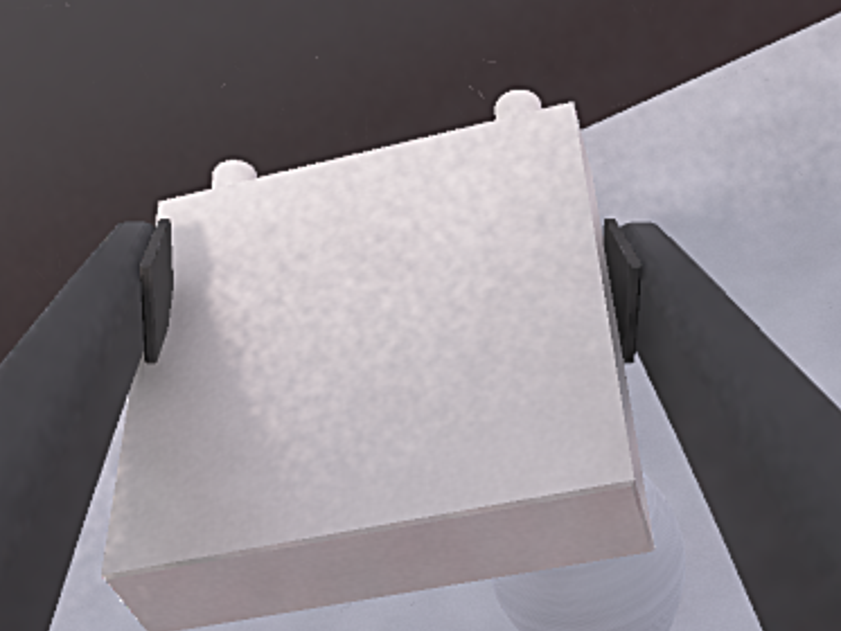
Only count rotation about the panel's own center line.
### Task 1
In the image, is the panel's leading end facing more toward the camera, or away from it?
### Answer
away
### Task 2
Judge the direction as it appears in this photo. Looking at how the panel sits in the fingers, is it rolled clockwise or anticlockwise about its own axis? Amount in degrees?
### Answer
anticlockwise, 18°
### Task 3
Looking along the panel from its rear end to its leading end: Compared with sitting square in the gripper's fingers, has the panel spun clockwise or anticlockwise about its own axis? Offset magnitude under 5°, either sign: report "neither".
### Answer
anticlockwise
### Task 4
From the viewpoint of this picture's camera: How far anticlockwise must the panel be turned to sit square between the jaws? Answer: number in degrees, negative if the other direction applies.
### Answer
-18
